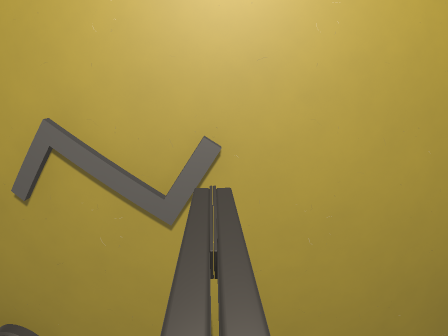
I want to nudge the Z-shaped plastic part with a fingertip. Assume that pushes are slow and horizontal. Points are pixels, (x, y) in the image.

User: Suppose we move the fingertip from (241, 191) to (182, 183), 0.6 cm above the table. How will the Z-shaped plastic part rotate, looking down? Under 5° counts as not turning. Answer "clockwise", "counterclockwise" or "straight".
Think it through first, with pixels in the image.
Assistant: In the image, it goes mostly left.
The center of mass is at (106, 171).
The push's line passes through the center of mass.
Pushing left, through the center of mass, slides it with almost no turn.
Answer: straight
